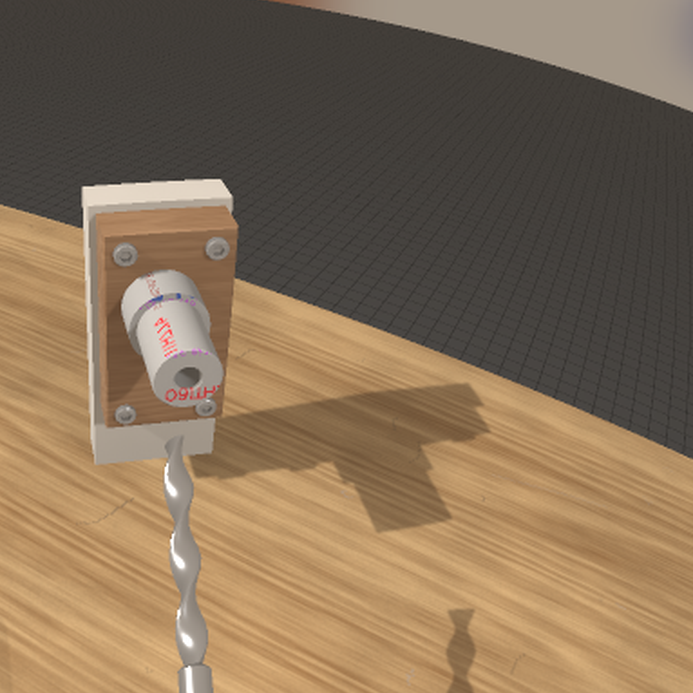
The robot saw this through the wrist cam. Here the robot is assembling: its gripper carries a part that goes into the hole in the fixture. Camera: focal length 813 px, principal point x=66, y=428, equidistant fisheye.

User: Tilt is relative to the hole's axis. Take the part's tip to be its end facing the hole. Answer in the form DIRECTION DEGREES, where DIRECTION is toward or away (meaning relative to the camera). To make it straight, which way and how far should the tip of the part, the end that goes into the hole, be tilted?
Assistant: away 15
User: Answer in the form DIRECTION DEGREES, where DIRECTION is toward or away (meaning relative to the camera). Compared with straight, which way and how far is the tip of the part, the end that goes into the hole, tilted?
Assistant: toward 15
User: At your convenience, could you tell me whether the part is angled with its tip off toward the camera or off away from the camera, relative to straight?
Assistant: Toward
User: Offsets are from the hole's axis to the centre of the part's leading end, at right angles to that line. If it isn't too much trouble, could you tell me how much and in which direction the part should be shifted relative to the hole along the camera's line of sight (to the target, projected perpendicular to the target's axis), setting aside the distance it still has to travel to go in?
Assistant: 12.1 mm away from the camera
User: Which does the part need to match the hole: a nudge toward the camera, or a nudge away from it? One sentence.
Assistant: It needs a nudge away from the camera.
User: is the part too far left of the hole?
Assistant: yes
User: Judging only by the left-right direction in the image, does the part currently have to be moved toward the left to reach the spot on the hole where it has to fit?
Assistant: No
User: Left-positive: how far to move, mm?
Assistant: -6.8 mm
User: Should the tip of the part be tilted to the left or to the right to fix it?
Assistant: The tip should be tilted to the left.
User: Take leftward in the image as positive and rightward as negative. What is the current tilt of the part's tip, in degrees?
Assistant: -10°
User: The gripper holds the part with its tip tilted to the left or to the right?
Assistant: The tip is tilted to the right.
